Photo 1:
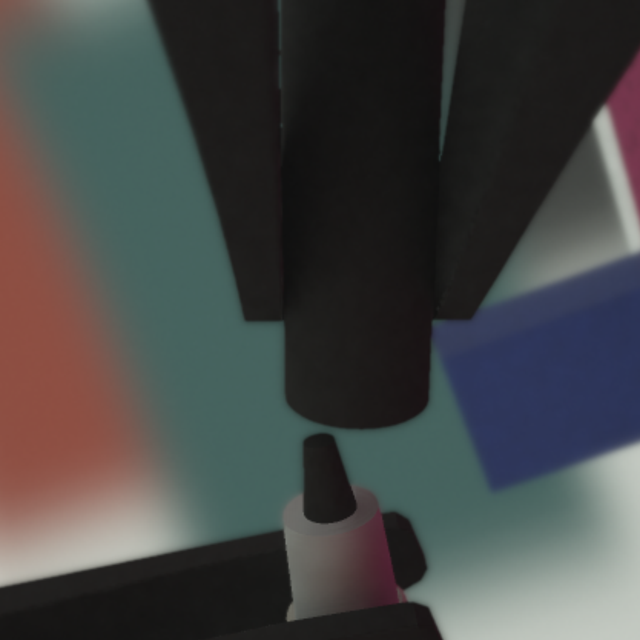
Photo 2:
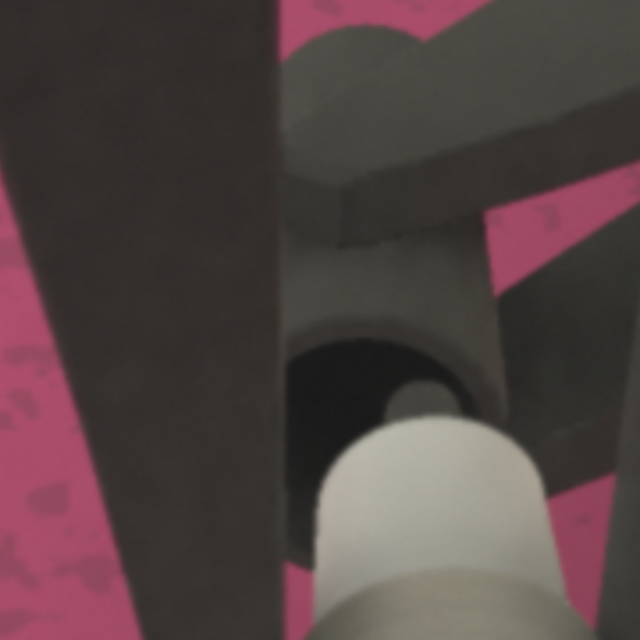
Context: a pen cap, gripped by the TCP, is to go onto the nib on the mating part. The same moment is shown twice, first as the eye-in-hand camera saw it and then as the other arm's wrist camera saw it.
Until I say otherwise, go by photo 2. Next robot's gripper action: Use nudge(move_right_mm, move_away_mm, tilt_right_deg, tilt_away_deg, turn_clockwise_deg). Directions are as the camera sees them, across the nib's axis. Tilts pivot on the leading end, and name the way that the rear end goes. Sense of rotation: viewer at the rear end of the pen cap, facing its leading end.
nudge(3.3, -4.6, -1, -9, 0)
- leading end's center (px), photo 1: (356, 397)
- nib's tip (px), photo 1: (318, 440)
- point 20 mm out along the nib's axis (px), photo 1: (289, 267)
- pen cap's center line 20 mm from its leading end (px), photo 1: (359, 224)
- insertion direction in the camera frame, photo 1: [0.16, 0.95, 0.28]
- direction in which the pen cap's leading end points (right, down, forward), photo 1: [0.01, 0.95, 0.32]
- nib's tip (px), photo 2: (422, 411)
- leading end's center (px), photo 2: (362, 454)
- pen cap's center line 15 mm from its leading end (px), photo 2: (363, 340)
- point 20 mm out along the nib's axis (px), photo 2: (406, 215)
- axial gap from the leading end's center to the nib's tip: 3.0 mm
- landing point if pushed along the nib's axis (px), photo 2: (363, 487)
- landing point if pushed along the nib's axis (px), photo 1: (360, 422)
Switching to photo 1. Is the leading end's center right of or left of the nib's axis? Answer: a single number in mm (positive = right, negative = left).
+4.9
